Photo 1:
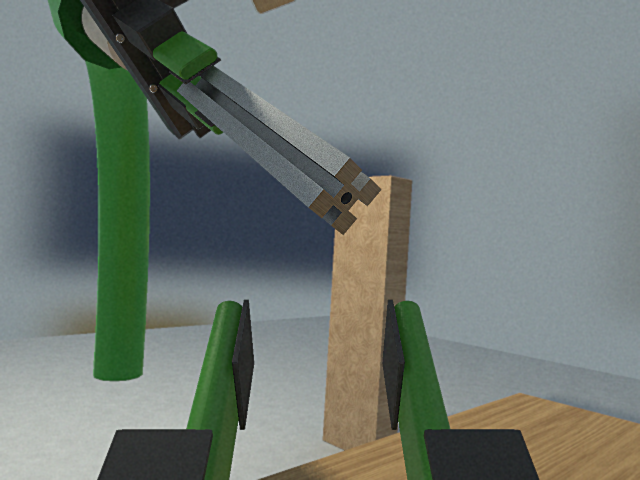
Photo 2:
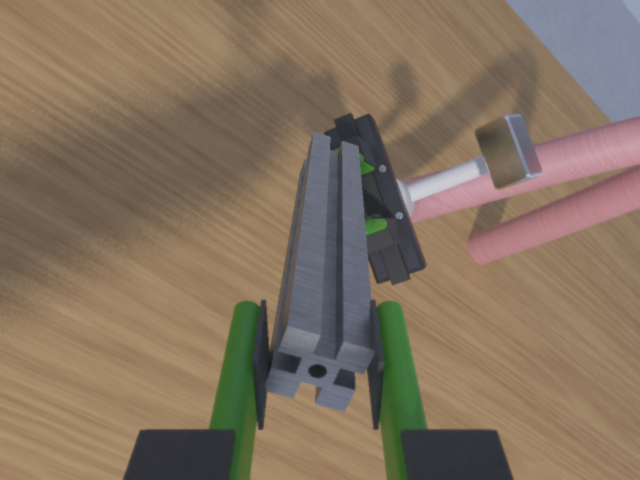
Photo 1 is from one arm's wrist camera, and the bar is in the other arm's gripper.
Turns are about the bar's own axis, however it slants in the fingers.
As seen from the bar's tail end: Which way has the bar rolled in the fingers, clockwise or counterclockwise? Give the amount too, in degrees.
clockwise, 18 degrees
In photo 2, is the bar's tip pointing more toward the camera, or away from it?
away
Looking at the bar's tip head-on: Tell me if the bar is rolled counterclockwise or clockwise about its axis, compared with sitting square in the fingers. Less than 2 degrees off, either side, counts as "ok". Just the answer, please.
counterclockwise
